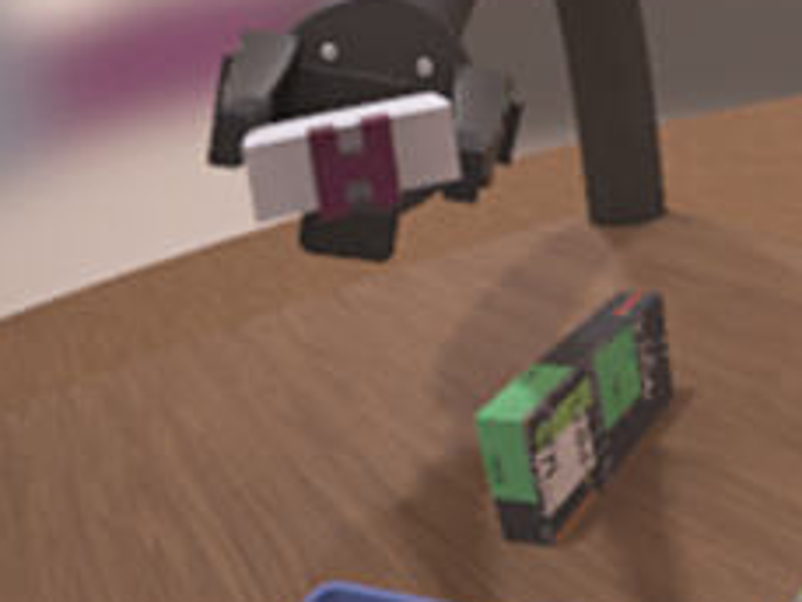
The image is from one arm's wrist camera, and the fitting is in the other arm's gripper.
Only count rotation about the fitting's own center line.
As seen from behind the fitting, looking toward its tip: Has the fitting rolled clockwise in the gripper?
yes

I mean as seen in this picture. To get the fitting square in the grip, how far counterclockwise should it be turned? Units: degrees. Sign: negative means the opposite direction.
-19

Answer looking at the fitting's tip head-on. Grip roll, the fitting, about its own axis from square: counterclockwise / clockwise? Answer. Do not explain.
counterclockwise
